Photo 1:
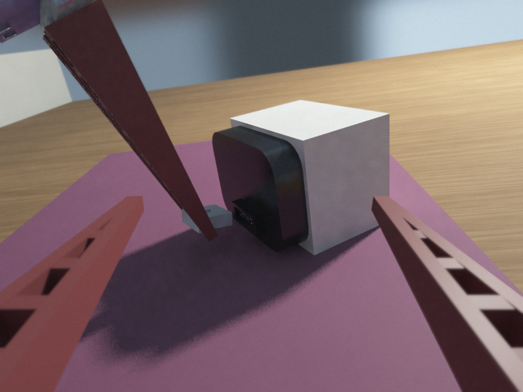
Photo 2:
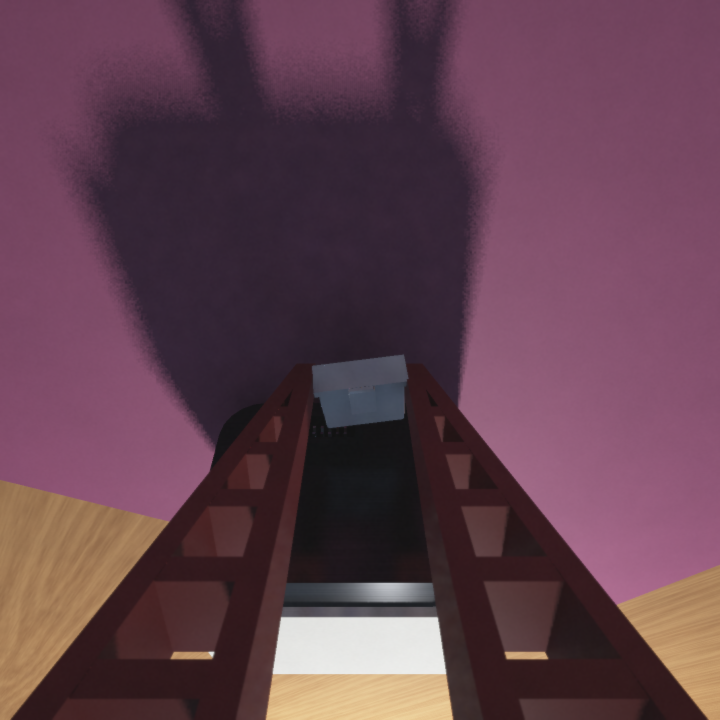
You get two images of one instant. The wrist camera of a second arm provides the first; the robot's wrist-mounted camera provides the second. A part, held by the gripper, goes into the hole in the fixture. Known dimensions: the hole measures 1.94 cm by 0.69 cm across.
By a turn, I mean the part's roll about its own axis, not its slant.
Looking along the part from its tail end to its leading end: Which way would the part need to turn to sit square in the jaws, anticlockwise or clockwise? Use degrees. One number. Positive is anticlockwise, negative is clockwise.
-6
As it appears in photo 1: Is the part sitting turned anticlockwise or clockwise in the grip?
anticlockwise
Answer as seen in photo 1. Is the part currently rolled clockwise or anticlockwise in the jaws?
anticlockwise
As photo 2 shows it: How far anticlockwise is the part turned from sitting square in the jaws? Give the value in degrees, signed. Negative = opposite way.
+6
